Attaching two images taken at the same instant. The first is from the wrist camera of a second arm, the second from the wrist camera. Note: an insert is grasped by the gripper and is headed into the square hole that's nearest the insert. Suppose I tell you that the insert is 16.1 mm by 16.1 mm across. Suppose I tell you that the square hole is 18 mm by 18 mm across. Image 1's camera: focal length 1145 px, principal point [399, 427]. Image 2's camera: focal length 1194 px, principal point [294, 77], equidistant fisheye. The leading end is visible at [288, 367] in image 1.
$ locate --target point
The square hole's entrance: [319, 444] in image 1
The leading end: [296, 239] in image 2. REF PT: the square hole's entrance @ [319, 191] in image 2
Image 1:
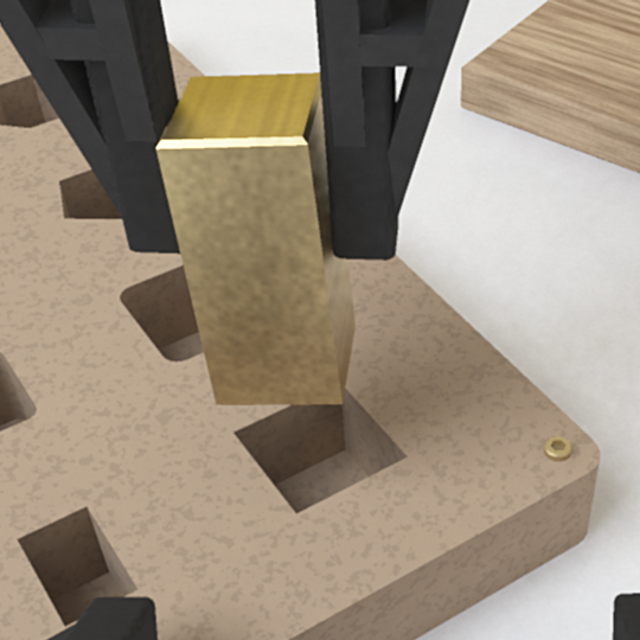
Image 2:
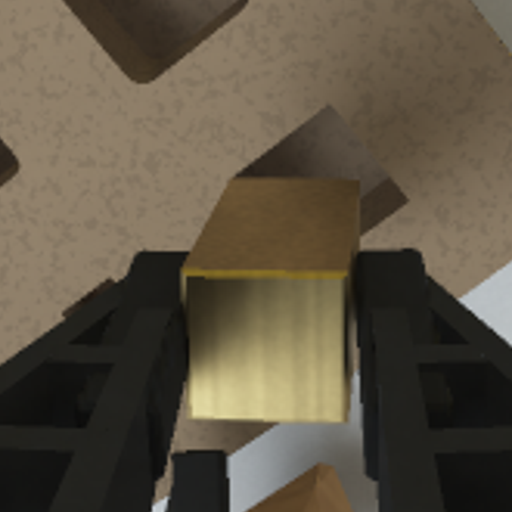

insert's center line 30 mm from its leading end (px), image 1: [253, 162]
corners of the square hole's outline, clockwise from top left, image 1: [233, 432], [340, 381], [407, 456], [296, 514]
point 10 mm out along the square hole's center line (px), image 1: [314, 395]
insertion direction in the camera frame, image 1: [0.02, 0.68, 0.73]
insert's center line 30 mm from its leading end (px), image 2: [272, 324]
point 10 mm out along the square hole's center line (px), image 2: [318, 216]
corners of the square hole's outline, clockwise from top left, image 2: [227, 180], [329, 103], [409, 201], [308, 274]
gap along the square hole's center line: 15.9 mm
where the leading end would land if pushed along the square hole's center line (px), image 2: [298, 197]
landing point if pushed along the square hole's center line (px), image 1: [298, 448]
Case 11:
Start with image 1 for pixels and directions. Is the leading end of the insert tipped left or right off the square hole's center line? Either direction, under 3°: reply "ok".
ok
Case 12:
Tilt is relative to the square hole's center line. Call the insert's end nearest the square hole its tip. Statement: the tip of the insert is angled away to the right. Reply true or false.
true
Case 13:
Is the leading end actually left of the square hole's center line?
yes
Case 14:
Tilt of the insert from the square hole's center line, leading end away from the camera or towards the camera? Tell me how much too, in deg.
towards, 5°
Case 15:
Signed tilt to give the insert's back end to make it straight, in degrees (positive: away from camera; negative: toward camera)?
-5°
